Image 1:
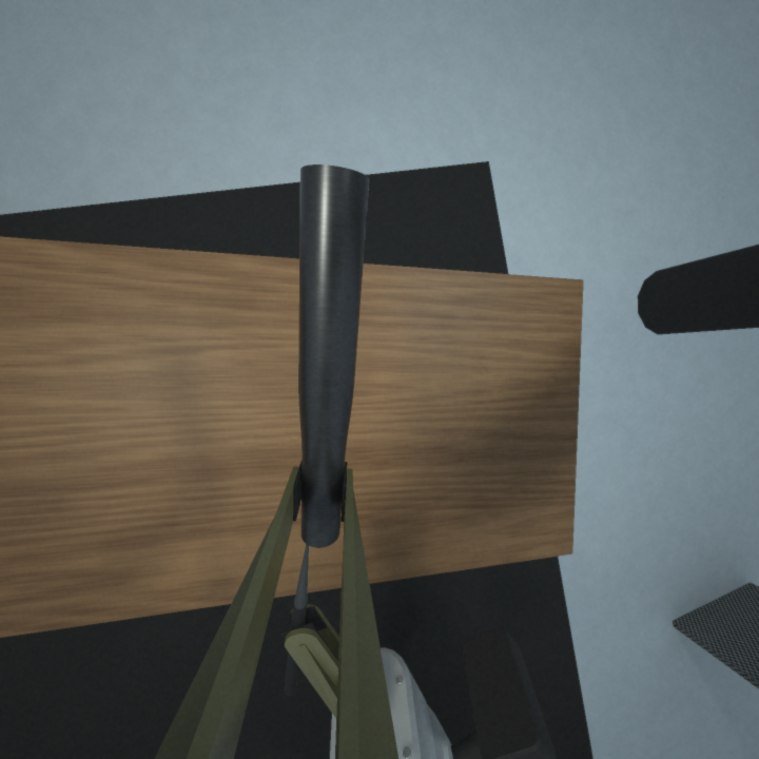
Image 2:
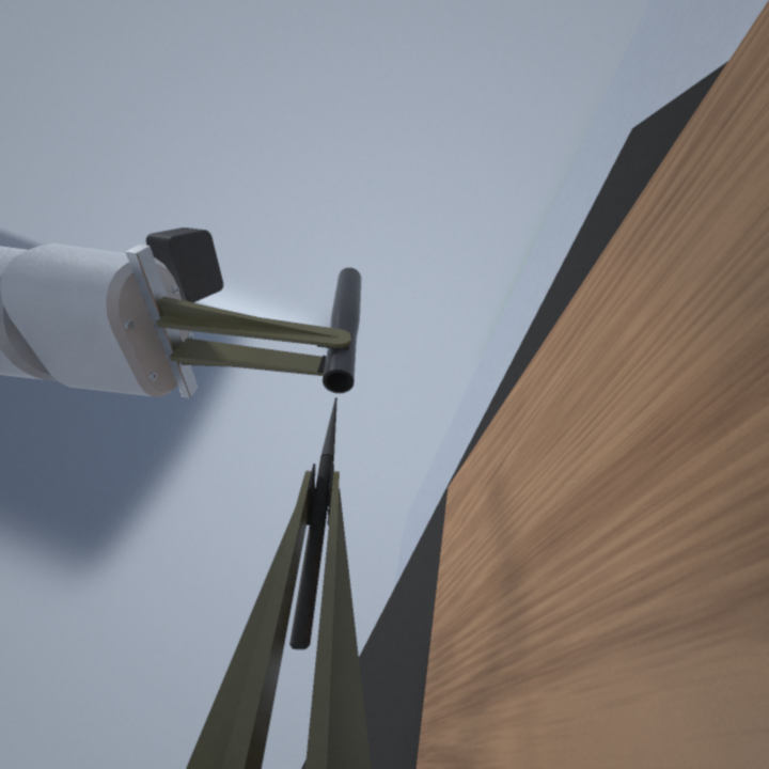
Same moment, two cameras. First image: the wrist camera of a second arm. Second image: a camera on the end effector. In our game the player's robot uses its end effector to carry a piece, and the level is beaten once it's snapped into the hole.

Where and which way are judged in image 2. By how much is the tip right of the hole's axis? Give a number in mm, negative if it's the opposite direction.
0

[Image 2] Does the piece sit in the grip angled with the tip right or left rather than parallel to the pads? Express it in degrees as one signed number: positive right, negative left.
+3
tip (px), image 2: [336, 398]

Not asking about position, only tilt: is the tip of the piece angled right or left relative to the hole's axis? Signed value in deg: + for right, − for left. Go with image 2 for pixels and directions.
+1
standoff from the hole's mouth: 7 mm

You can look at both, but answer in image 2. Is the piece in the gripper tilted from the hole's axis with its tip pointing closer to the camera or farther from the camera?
closer

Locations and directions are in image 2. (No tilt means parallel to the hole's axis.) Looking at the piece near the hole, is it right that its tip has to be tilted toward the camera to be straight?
No
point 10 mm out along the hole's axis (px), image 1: [319, 548]
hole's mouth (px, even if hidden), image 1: [320, 531]

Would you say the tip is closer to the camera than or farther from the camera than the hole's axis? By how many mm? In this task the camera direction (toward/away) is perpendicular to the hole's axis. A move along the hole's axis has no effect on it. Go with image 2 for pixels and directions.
6 mm farther

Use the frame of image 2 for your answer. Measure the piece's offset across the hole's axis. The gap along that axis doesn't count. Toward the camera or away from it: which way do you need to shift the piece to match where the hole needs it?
Toward
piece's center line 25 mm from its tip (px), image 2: [330, 435]
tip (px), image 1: [307, 544]
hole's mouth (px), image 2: [338, 381]
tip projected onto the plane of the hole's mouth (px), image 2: [337, 389]
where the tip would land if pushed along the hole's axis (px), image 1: [307, 532]
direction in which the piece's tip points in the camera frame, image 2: [0.00, -0.70, 0.71]
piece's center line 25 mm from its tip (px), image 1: [302, 584]
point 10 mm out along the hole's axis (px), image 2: [336, 394]
